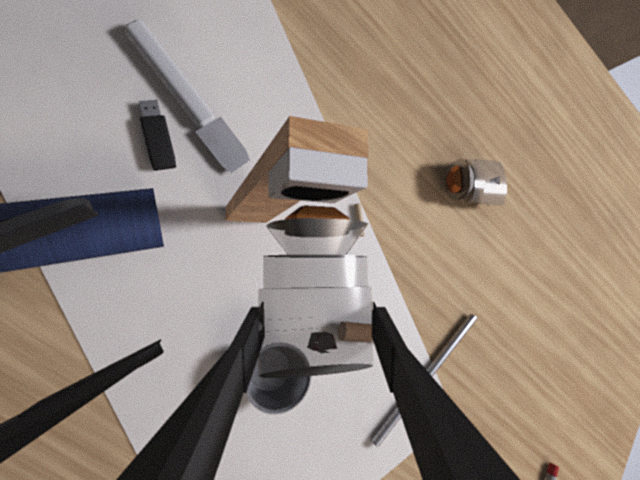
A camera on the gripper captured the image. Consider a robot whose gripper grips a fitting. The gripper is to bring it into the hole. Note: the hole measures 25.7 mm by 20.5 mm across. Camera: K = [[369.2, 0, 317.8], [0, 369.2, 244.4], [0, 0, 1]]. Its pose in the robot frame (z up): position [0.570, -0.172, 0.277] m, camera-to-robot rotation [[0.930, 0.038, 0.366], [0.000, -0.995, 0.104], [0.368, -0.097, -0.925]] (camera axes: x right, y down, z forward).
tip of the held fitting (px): (316, 208)
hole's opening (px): (314, 193)
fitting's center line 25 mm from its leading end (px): (317, 274)
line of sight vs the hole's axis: 76.1°
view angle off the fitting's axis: 78.6°
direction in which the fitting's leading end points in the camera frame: [-0.01, -0.99, 0.10]
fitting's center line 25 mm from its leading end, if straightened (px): (316, 274)
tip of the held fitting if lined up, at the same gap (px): (314, 210)
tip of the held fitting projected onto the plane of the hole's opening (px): (316, 190)

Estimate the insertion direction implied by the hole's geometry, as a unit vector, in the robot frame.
[0.00, 1.00, 0.00]

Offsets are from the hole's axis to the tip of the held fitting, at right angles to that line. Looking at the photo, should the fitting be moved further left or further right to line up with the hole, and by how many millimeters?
Further left, 1 mm

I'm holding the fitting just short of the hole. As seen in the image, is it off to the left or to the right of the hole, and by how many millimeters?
To the right, 1 mm

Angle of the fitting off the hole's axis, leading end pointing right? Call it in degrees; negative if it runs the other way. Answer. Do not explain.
-0.8

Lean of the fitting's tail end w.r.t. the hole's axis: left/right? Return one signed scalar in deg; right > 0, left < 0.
0.8

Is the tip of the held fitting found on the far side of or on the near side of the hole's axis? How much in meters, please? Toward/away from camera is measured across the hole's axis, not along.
near side, 0.005 m

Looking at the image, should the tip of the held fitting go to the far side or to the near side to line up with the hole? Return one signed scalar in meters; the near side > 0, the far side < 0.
-0.005

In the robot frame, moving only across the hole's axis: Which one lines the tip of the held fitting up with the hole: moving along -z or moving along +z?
-z
